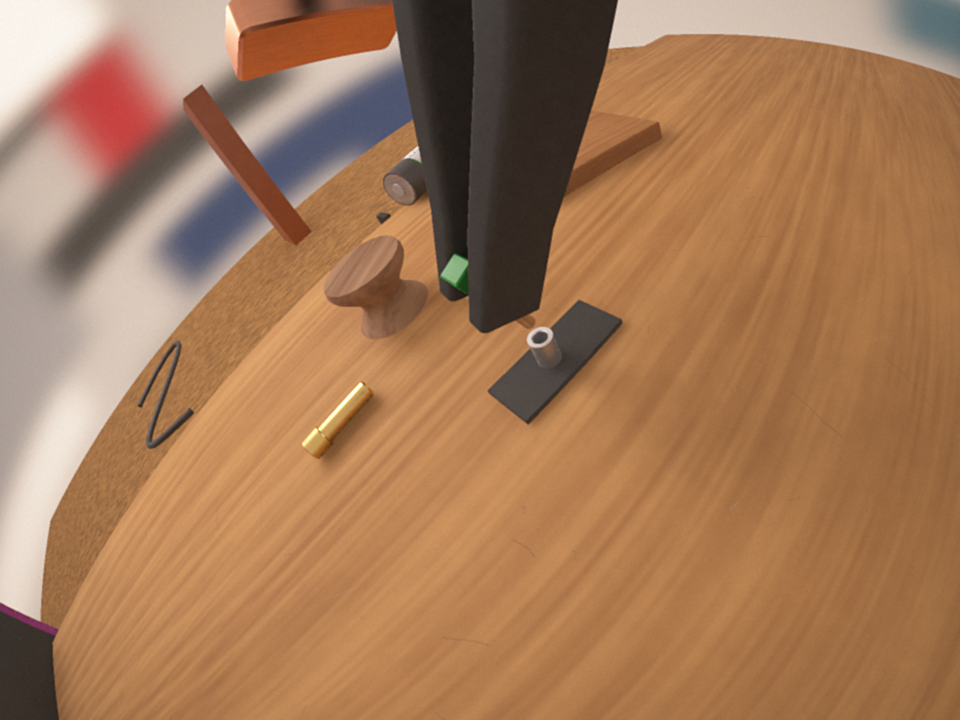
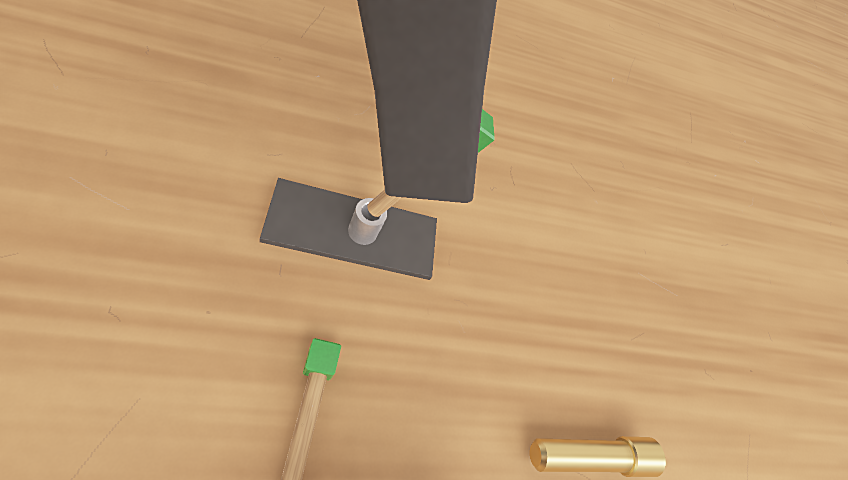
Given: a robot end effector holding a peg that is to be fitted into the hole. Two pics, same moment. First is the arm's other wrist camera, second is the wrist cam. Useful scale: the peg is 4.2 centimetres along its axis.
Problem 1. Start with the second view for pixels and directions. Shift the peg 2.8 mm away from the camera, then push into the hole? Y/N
No. Swing the peg's back end 19.1° left and 11.2° toward the camera, pivoting on its tip. Then make that move, and push it straight in.
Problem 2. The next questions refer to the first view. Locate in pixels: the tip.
[529, 322]
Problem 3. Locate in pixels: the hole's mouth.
[539, 337]
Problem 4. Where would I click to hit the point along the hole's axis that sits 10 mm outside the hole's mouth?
[530, 317]
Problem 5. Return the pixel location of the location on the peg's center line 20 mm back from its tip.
[499, 300]
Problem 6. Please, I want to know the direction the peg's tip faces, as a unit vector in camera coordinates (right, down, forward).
[0.56, 0.26, 0.79]
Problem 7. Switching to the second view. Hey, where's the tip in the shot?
[374, 209]
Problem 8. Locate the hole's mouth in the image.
[371, 211]
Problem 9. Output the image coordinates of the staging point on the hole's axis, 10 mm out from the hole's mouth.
[379, 193]
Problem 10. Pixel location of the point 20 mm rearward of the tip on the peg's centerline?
[419, 171]
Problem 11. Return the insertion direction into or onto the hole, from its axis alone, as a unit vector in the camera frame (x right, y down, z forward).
[-0.32, 0.46, 0.83]
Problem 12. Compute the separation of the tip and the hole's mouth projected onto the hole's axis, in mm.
5.9
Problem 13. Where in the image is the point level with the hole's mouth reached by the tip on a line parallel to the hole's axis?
[369, 219]
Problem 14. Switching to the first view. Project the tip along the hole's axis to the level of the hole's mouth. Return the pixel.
[534, 333]
